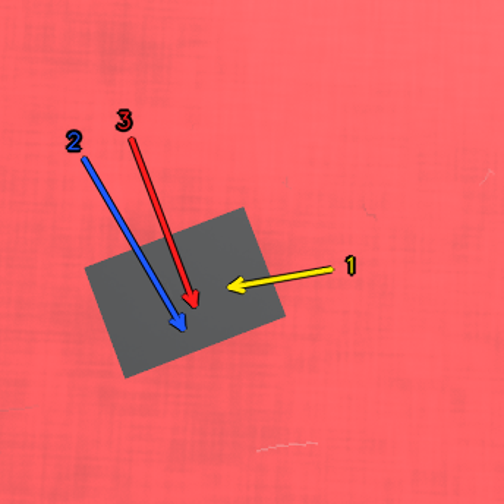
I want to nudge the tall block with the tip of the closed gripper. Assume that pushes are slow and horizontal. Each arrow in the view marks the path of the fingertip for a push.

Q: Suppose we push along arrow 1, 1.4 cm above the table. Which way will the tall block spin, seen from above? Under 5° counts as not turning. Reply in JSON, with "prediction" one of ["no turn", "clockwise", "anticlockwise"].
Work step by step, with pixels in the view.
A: The push goes from (331, 269) to (230, 287).
In the view, it goes mostly left.
The center of mass is at (195, 292). Projected to the push's height, it's at (200, 292).
The push's line passes through the center of mass.
Pushing left, through the center of mass, slides it with almost no turn.
Answer: {"prediction": "no turn"}
